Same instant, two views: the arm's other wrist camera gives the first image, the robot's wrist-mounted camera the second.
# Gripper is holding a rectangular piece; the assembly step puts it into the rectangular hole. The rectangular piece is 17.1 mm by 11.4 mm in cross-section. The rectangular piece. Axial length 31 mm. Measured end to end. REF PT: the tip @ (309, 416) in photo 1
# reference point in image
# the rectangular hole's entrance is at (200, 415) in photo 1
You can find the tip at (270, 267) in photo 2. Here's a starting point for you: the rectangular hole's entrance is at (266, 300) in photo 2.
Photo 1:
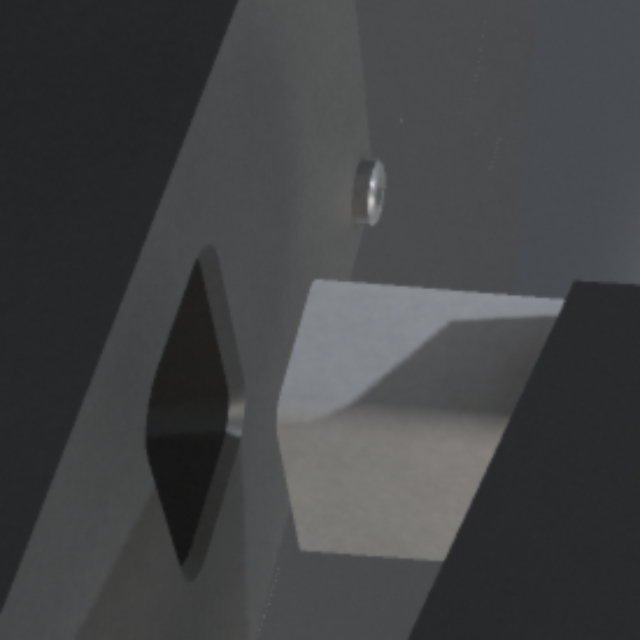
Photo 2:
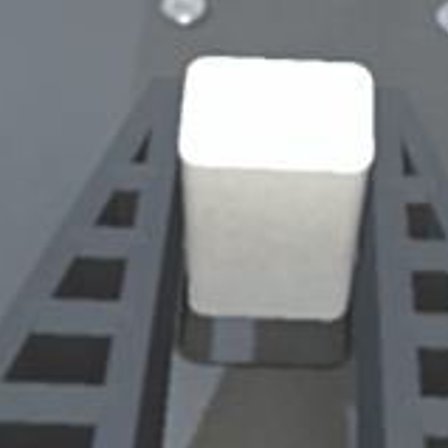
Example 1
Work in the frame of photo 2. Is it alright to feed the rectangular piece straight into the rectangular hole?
Yes. It's lined up and straight, so slide it straight in.
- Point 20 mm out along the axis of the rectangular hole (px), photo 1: (506, 439)
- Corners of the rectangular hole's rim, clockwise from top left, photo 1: (208, 238), (245, 411), (193, 586), (144, 420)
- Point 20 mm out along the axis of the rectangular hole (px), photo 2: (271, 213)
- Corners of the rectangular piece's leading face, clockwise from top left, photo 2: (198, 217), (346, 223), (346, 320), (187, 314)
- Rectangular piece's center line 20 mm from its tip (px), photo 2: (274, 173)
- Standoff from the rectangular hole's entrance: 6.9 mm
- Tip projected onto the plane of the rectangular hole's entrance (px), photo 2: (268, 294)
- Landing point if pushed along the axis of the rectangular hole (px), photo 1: (203, 408)
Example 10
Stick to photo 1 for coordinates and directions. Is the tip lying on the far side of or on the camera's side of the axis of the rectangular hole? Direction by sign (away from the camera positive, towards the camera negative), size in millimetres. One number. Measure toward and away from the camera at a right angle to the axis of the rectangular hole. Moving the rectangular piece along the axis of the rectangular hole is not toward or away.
0.5
